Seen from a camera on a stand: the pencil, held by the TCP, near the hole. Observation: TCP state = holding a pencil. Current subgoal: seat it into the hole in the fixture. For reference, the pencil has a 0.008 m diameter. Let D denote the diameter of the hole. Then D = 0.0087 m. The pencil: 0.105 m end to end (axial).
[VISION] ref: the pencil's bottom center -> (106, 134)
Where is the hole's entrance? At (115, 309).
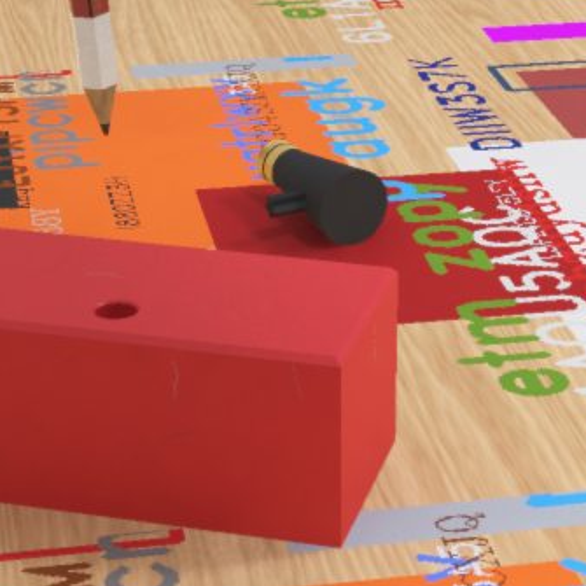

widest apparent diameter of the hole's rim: 43 px
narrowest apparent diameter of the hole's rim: 17 px
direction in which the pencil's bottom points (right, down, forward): [0.06, 0.84, 0.54]
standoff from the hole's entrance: 37 mm
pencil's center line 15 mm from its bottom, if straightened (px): (102, 60)
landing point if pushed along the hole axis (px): (115, 309)

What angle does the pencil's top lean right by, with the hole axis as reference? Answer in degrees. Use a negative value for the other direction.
-4

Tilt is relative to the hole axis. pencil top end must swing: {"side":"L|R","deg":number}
{"side":"R","deg":4}

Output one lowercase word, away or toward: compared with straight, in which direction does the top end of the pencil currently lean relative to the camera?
toward

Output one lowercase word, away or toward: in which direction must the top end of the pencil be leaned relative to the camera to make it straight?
away
